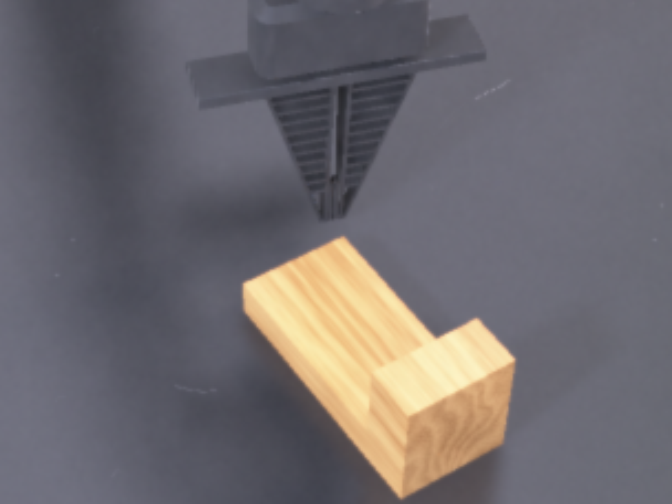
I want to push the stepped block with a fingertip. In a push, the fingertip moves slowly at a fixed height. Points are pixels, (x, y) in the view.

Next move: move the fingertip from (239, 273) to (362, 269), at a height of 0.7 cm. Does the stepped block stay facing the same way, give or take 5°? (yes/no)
no

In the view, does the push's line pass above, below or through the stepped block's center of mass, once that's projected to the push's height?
Above it

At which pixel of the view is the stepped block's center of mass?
(392, 372)

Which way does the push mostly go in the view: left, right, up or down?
right
